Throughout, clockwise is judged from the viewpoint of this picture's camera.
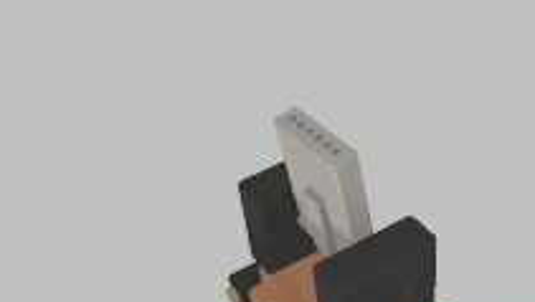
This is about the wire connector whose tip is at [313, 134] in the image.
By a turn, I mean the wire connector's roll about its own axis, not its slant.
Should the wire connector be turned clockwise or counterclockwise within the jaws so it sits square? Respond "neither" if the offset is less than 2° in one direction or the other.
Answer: clockwise
